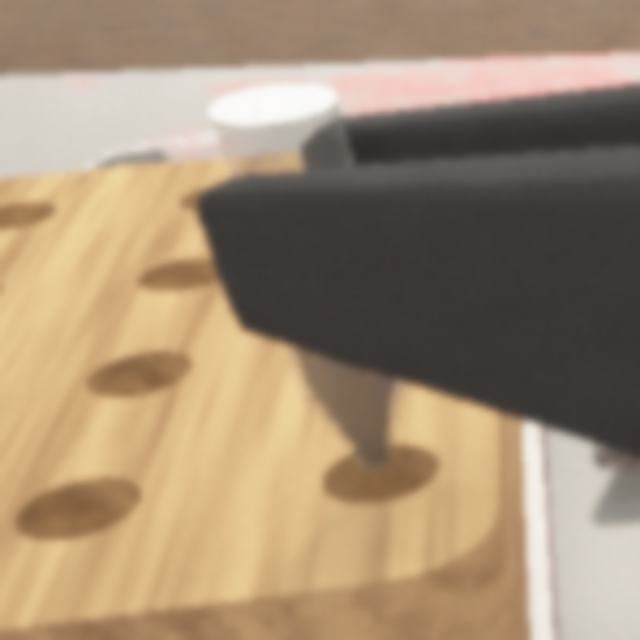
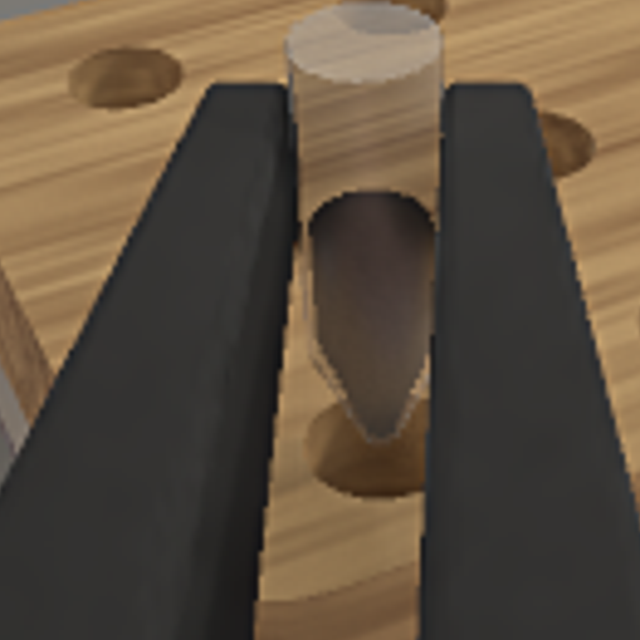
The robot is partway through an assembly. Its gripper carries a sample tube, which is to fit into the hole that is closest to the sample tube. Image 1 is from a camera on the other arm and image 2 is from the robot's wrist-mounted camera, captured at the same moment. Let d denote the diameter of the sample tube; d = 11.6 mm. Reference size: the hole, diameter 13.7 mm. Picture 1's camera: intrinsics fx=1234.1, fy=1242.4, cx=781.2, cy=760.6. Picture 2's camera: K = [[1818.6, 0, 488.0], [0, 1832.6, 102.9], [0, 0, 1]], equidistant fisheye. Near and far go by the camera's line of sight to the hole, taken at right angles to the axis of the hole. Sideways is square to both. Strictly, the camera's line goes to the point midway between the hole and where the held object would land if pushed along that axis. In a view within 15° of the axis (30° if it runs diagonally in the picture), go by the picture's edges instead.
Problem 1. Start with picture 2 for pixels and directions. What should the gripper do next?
It's lined up and straight, so slide it straight in.
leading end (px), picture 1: [377, 466]
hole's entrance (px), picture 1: [380, 472]
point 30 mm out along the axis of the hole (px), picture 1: [304, 206]
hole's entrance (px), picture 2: [382, 443]
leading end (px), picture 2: [380, 434]
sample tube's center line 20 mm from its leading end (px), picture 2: [372, 246]
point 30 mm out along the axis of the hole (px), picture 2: [368, 150]
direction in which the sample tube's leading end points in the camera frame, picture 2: [0.00, 0.84, 0.53]
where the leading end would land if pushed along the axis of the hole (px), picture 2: [381, 441]
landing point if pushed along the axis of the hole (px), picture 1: [378, 472]
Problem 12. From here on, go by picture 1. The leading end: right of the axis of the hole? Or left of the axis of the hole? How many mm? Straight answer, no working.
0.2 mm left
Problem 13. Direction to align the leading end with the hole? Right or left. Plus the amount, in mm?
0.2 mm right
